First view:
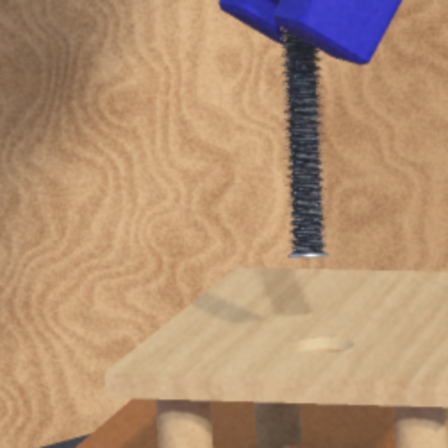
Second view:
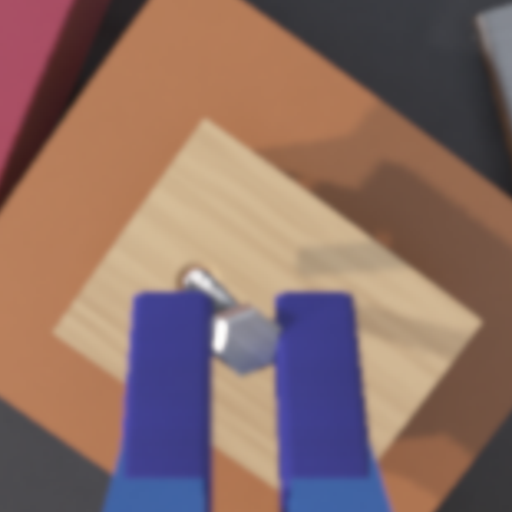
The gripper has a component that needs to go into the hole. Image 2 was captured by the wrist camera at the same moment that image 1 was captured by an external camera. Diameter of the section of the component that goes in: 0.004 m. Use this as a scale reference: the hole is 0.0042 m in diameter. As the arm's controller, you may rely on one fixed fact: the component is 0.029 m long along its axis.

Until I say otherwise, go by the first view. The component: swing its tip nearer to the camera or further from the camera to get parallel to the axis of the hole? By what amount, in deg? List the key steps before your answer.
If it were straight, the component would be seen about 78° from end-on
It's seen about 89° from end-on
Its rear end leans 89 - 78 = 11° further from the camera, so its tip points nearer to the camera
So: 11° further
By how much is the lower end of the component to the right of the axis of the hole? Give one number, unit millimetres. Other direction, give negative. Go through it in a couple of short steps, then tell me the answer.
Tip at [308, 257], hole at [322, 345]
Gap along the axis ≈ 8.5 mm
Pushed straight in, it lands at [311, 345]
Its miss has a component of 11.1 px to the left
Scale that way ≈ 10.68 px/mm
Offset = 11.1 / 10.68 = 1.0 mm
So: -1.0
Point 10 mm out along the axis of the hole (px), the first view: [319, 241]
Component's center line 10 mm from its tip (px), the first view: [304, 150]
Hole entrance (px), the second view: [198, 283]
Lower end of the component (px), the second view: [200, 284]
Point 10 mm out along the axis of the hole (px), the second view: [196, 294]
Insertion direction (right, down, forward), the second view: [-0.01, -0.20, 0.98]
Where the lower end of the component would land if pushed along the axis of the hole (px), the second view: [201, 276]
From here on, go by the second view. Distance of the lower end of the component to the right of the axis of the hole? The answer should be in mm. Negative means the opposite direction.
0.4
